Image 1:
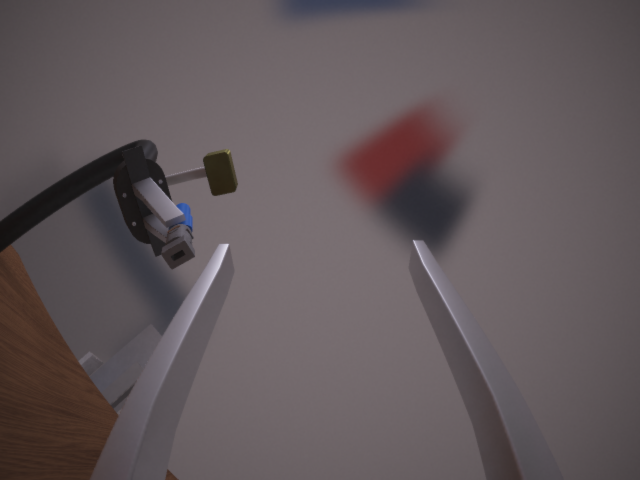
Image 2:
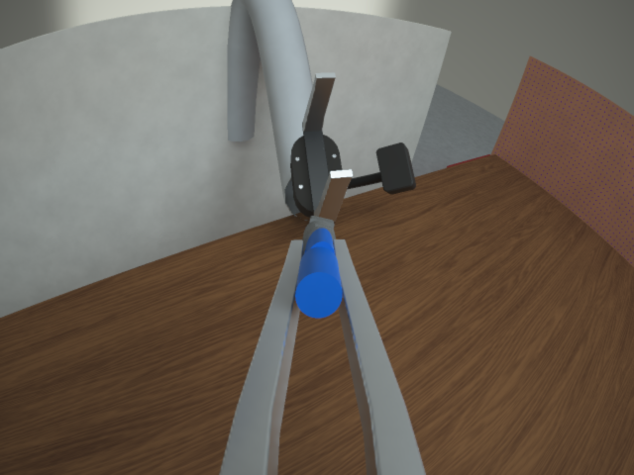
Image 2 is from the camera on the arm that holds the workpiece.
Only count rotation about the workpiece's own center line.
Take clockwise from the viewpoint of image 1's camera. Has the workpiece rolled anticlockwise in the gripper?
yes

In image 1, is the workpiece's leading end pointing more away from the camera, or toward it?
toward

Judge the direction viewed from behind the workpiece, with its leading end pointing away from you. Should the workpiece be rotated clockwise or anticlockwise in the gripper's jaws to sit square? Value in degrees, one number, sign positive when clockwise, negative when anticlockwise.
-14
